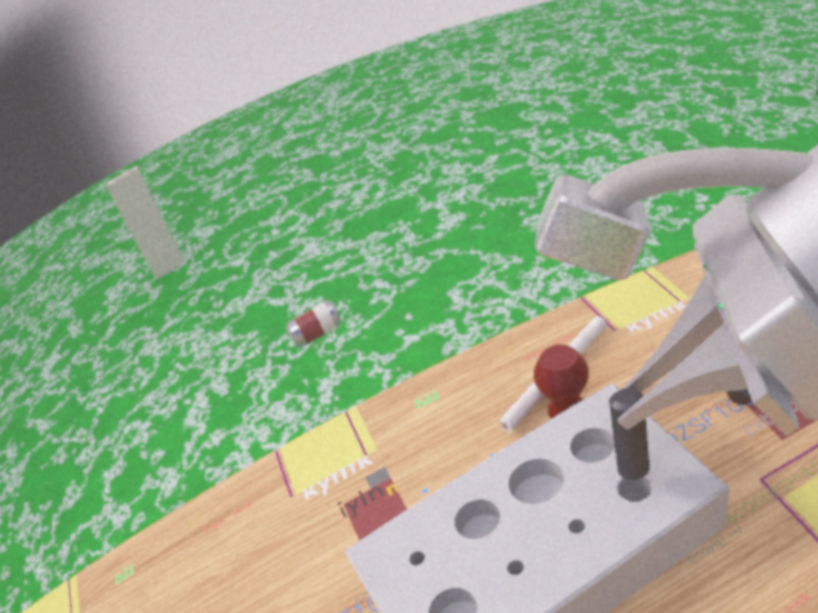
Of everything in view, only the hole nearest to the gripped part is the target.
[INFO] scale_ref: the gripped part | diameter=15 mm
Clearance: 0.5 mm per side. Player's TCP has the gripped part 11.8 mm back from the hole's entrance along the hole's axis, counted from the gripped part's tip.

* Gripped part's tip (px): (634, 471)

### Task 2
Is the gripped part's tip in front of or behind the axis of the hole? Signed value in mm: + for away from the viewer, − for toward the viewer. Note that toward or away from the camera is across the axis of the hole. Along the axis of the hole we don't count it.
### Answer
0
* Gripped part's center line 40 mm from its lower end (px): (626, 400)
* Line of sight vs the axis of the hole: 36 degrees
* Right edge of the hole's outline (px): (652, 485)

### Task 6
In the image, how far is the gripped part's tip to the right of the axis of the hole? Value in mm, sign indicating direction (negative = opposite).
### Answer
0
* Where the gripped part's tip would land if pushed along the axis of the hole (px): (635, 487)

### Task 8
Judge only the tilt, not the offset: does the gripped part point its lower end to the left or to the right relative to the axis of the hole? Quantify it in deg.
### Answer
Right, 1 degree
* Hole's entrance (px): (635, 487)

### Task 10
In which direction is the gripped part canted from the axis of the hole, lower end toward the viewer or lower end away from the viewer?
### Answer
Toward

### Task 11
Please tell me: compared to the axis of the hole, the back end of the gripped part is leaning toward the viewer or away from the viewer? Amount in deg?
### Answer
Away, 11 degrees
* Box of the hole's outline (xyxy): [617, 473, 652, 501]
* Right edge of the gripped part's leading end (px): (646, 470)
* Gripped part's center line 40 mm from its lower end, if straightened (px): (629, 412)
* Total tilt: 11 degrees
